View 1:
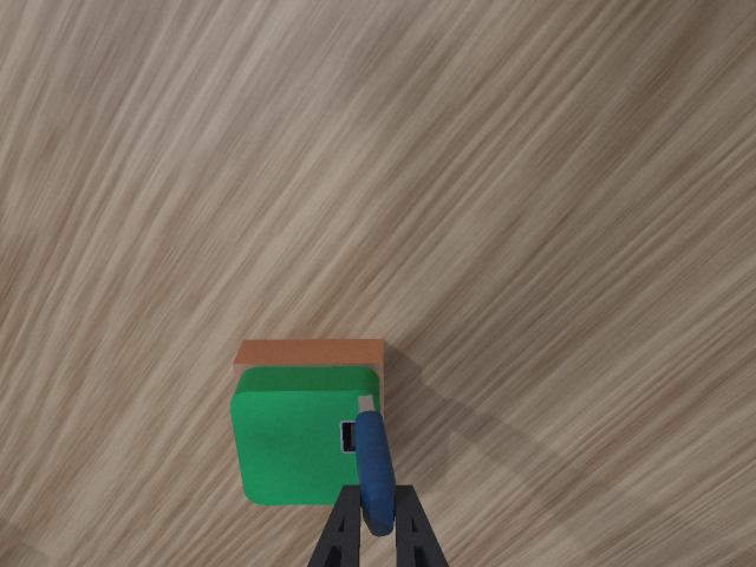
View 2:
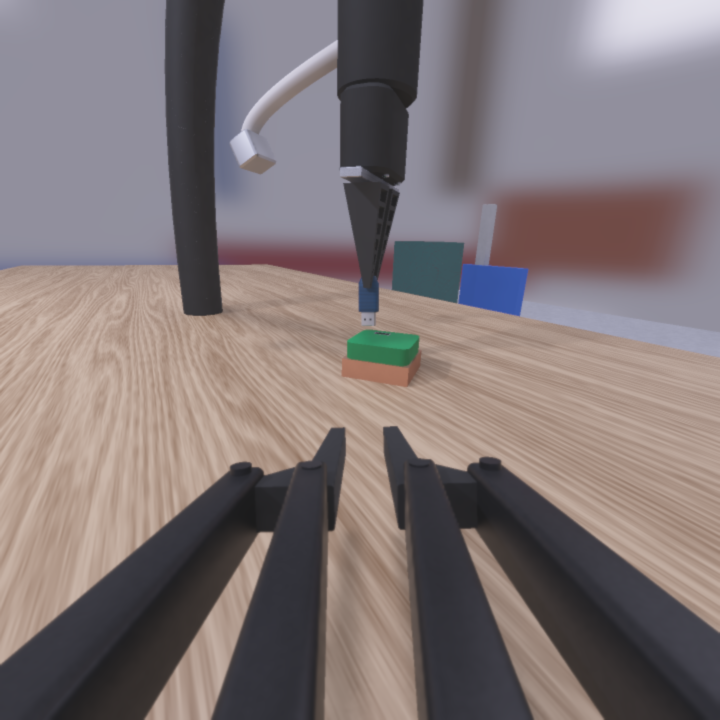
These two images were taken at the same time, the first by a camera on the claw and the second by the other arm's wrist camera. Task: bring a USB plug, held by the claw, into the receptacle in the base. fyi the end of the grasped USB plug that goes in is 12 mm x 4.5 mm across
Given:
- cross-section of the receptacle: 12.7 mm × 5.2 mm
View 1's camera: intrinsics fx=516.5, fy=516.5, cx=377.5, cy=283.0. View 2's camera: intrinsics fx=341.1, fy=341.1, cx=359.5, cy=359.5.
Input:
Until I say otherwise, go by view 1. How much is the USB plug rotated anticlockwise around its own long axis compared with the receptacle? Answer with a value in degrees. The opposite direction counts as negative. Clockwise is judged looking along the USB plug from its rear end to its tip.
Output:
-1
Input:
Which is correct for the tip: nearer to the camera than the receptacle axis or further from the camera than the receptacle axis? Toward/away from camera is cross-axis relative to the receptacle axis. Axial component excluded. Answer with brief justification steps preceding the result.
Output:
View 1: tip at (365, 411), receptacle at (350, 437)
View 2: tip at (368, 325), receptacle at (382, 333)
Let g be the gap along the axis, d the offset away from view 1's camera, and s the offset to the right in view 1
s ≈ 4.4 mm
In view 1 it looks -8.0 mm out along the axis: 0.68 g + 0.74 d - 0.01 s = -8.0
In view 2 it looks 6.5 mm out along the axis: 0.97 g - 0.08 d + 0.23 s = 6.5
Solving: g = 4.4 mm, d = -14.8 mm
Answer: Nearer
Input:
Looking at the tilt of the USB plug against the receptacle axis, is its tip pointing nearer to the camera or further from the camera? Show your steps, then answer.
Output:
Tip at (365, 411)
30 mm back along its center line: (375, 478)
If it were straight, that would be at (362, 486)
The difference has a component of 7.4 px nearer to the camera
At about 2.78 px/mm, that's 7.4 / 2.78 = 2.7 mm
Its rear end leans asin(2.7 / 30) = 5° that way, so its tip points further from the camera
Answer: Further
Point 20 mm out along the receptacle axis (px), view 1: (347, 484)
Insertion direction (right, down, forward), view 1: [0.00, -0.44, 0.90]
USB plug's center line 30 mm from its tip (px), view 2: (368, 291)
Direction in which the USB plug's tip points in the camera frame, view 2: [0.01, 0.98, 0.19]
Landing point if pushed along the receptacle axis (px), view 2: (368, 330)
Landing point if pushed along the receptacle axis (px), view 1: (365, 402)
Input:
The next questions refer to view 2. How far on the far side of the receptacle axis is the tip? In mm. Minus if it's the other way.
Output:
+9.5
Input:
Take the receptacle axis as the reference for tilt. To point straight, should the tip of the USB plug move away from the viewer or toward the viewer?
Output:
away
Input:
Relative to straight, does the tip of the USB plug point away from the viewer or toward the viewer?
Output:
toward
